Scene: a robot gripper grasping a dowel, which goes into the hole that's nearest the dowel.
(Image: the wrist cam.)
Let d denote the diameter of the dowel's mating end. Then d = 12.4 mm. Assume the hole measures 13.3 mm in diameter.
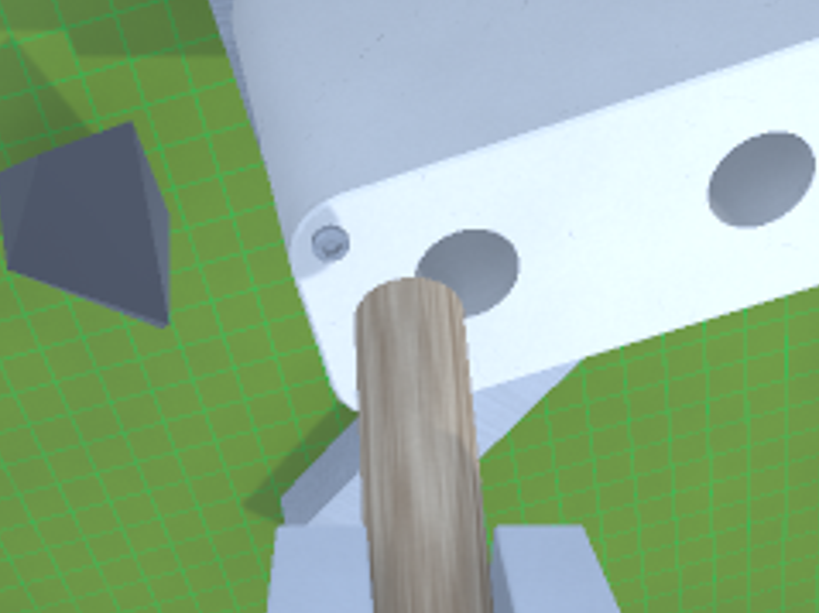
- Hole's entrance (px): [466, 274]
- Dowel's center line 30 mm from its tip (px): [423, 516]
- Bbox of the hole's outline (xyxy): [414, 228, 519, 318]
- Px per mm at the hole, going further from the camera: 6.4
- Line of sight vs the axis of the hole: 38°
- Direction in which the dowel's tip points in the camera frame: [0.00, -0.80, 0.60]

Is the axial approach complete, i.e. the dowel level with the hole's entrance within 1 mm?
No
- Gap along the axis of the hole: 14.8 mm
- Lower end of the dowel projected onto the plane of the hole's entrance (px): [384, 237]
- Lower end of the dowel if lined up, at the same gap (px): [494, 347]
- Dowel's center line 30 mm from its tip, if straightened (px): [466, 488]

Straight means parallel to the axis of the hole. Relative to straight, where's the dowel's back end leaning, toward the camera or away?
It's leaning away from the camera.

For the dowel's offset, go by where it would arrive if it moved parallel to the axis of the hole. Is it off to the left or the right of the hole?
left

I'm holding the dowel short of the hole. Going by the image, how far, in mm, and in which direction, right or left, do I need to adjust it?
7.8 mm, right

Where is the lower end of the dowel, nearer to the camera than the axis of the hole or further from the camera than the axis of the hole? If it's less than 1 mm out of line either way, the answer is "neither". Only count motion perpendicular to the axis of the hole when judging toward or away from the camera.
Nearer
